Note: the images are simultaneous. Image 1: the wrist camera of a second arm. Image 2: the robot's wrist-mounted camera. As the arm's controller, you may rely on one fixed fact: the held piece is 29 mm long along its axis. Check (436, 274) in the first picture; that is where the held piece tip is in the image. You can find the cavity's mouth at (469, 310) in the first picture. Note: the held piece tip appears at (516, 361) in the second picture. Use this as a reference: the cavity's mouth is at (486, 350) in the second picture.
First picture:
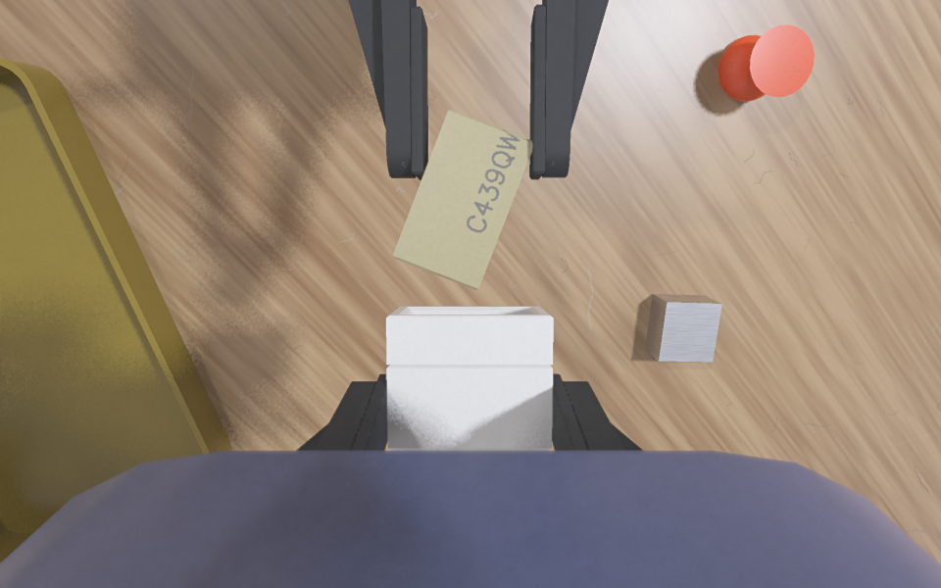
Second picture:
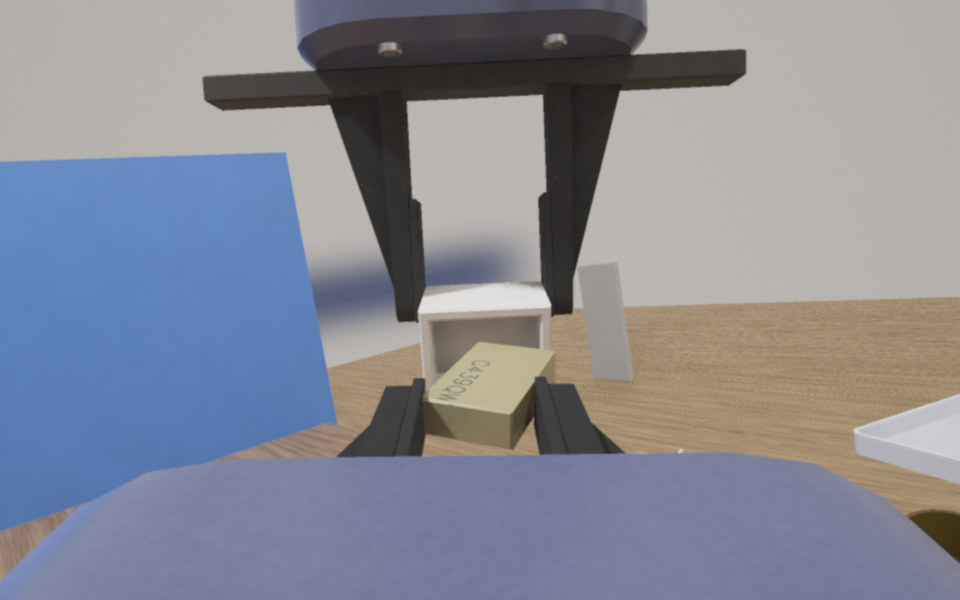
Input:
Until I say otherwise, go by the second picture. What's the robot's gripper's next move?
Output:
Swing the held piece's tail end 21° to the right, pivoting on its tip. Shift the held piece 0.006 m to the left. Then push it straight in.
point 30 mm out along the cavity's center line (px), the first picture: (469, 147)
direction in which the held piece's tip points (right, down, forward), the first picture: [-0.36, 0.93, 0.05]
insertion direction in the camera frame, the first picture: [0.00, 1.00, 0.08]
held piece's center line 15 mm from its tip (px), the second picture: (492, 391)
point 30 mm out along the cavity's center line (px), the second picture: (489, 408)
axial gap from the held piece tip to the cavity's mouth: 0.007 m
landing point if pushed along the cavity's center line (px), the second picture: (515, 350)
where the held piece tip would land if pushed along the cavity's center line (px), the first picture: (436, 310)
